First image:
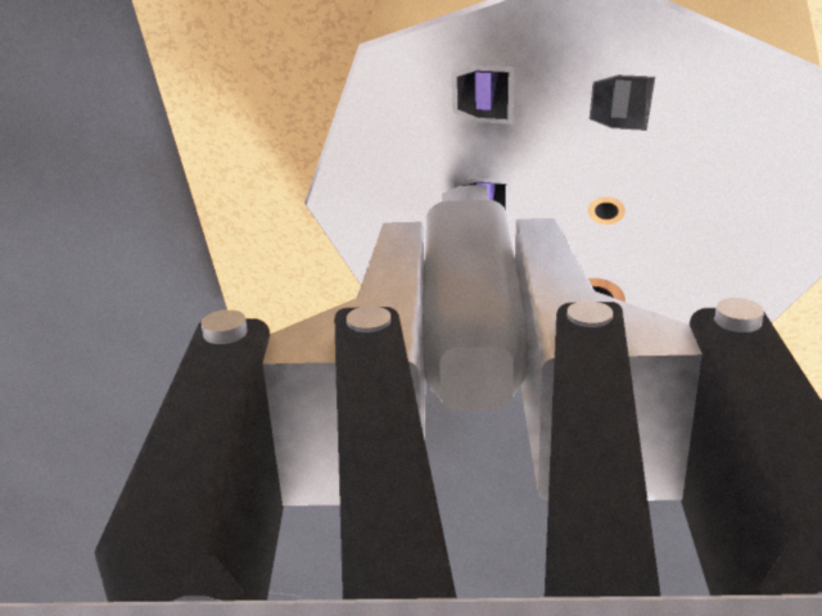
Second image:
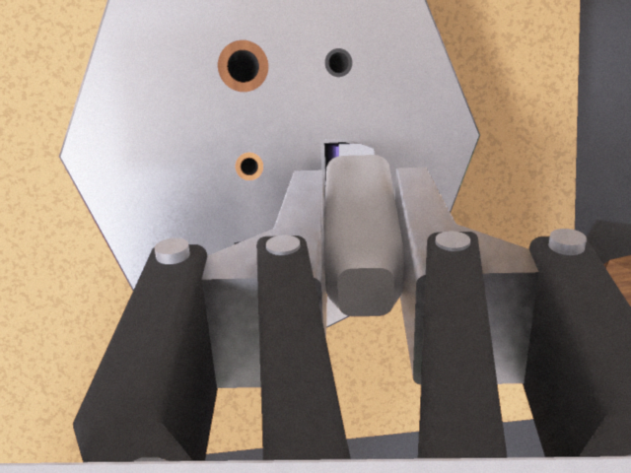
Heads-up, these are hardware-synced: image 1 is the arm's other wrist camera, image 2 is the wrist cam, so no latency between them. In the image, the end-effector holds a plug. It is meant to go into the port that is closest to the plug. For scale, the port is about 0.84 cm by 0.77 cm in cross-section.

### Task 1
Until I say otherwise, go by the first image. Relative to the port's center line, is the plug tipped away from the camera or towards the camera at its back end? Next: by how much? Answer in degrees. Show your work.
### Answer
If it were straight, the plug would be seen about 42° from end-on
It's seen about 23° from end-on
Its back end leans 42 - 23 = 19° towards the camera, so its tip points away from the camera
=> Towards, 19°

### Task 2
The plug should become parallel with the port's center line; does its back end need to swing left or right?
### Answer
Left

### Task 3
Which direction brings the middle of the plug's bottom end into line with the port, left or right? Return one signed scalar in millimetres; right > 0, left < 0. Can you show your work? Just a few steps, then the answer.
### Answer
Tip at (464,208), port at (482,201)
Gap along the axis ≈ 1.9 mm
Pushed straight in, it lands at (466,200)
Its miss has a component of 16.4 px left
Scale that way ≈ 6.03 px/mm
Offset = 16.4 / 6.03 = 2.7 mm
=> 2.7

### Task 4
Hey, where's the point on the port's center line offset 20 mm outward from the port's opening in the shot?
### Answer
(465,287)

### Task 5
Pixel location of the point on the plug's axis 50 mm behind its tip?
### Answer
(476,374)

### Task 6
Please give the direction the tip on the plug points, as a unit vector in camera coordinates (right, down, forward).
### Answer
[0.02, -0.48, 0.87]

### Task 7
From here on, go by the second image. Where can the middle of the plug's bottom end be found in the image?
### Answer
(356,160)

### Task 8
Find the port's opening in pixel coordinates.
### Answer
(342,161)

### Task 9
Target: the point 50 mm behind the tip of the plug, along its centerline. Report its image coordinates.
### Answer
(365,288)

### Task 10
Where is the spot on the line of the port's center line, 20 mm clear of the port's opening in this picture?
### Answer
(360,168)

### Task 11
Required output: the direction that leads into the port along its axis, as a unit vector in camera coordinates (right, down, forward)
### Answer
[-0.14, -0.17, 0.98]

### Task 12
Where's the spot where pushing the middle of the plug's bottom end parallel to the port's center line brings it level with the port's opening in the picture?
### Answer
(354,160)

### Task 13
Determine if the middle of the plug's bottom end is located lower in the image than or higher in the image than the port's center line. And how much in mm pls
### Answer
Higher, 0.2 mm
